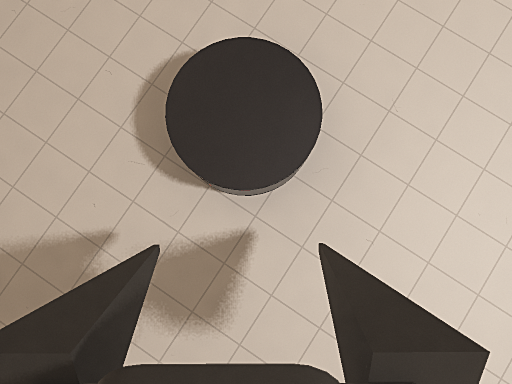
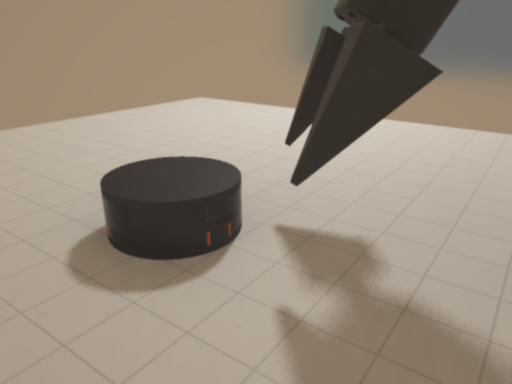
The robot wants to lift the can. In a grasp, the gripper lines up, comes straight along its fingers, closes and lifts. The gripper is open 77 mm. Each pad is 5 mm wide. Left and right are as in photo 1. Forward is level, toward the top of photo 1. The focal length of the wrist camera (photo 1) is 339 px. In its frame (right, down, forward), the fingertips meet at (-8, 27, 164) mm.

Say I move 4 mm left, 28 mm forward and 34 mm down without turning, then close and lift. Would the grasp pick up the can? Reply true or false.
false
